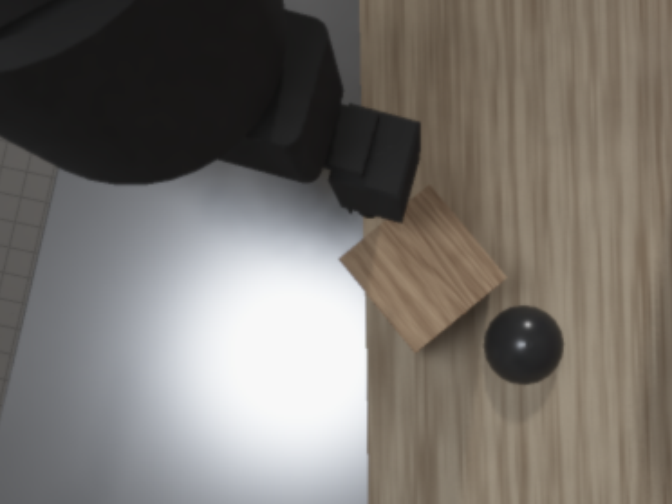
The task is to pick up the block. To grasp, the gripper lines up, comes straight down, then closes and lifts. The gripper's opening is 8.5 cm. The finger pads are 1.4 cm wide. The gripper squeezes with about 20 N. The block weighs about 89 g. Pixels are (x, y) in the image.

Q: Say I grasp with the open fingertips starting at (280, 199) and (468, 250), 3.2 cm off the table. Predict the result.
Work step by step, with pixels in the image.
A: Way in: a finger hits the block at (472, 252).
Answer: A finger hits the block on the way in.
